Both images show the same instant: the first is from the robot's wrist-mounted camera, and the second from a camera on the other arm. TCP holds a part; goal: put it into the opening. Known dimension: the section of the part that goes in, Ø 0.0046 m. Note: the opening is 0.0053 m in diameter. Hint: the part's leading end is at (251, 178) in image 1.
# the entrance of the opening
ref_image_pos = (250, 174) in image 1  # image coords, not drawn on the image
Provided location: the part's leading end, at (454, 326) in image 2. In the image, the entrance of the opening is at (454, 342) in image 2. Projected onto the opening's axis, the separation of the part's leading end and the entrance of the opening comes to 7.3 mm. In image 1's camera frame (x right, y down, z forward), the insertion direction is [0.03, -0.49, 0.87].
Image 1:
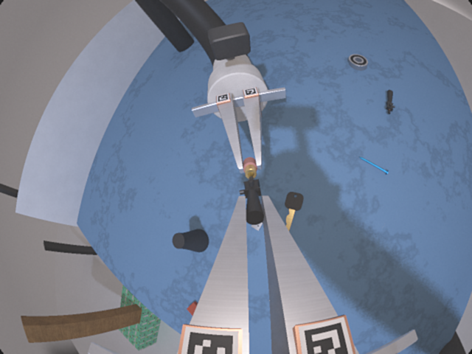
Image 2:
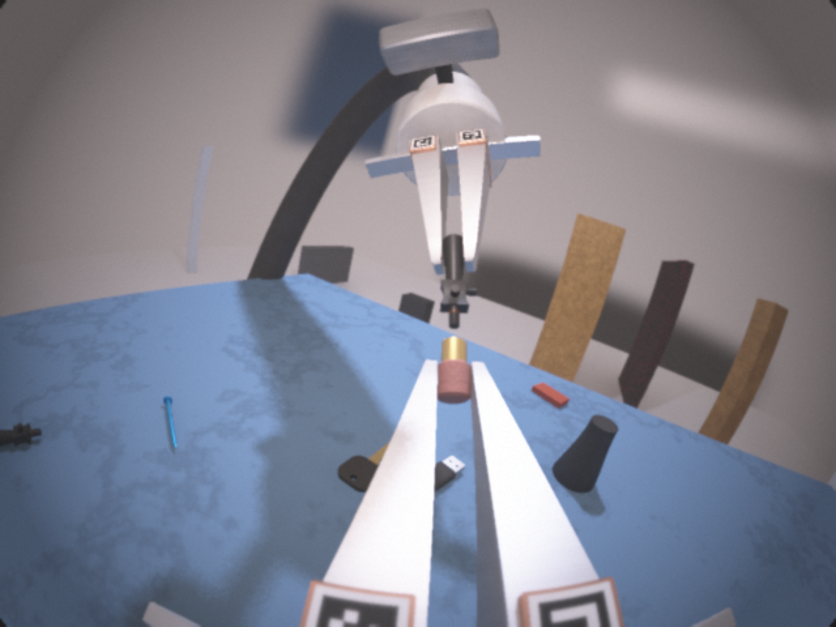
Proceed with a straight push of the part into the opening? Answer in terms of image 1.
Yes. It's lined up and straight, so guide it straight in.
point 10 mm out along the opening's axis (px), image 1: (251, 180)
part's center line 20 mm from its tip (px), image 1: (252, 192)
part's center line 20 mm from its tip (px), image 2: (454, 287)
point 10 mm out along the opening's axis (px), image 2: (454, 321)
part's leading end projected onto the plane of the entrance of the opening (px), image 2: (454, 342)
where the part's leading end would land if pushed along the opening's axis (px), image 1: (250, 174)
